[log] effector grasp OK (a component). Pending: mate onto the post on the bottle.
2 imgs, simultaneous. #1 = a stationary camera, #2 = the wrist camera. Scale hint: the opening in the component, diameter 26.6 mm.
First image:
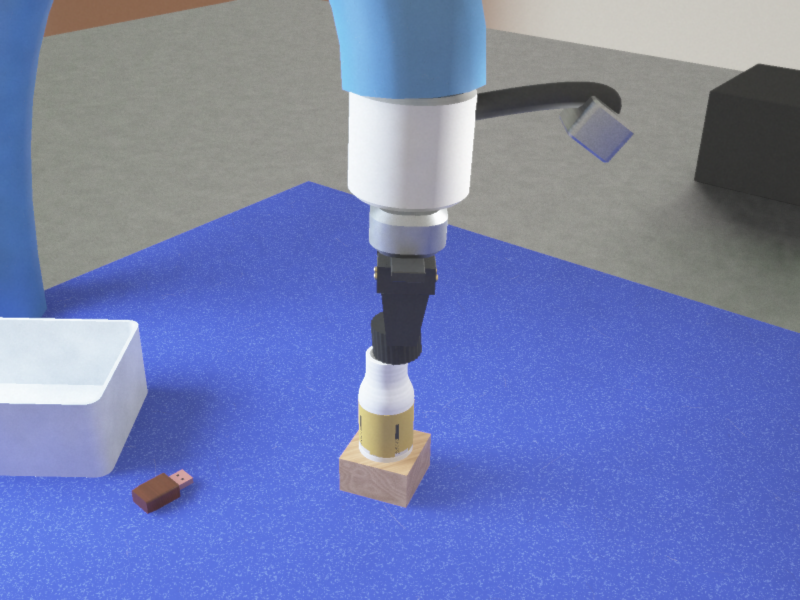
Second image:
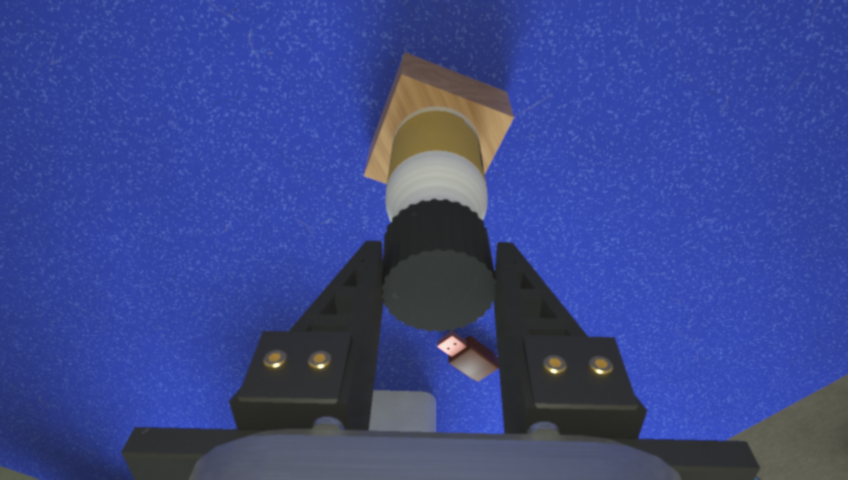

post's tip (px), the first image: (386, 353)
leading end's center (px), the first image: (397, 351)
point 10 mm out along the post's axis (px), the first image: (387, 339)
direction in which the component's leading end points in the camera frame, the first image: [0.05, 0.86, 0.51]
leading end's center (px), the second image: (436, 241)
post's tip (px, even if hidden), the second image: (436, 255)
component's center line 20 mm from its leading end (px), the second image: (439, 289)
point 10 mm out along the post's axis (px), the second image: (436, 277)
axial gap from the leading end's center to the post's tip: 1.3 mm
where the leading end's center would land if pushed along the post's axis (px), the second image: (436, 238)
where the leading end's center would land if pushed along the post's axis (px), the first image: (397, 352)
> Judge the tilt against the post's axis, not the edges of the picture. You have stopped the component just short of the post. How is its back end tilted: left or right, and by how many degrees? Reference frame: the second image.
Right, 2°
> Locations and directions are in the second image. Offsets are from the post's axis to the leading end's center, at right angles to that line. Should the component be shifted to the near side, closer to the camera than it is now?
No
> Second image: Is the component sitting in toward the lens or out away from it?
in
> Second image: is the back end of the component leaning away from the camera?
yes
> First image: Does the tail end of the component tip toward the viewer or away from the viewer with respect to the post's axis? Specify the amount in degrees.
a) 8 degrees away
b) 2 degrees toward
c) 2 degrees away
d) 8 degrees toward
b
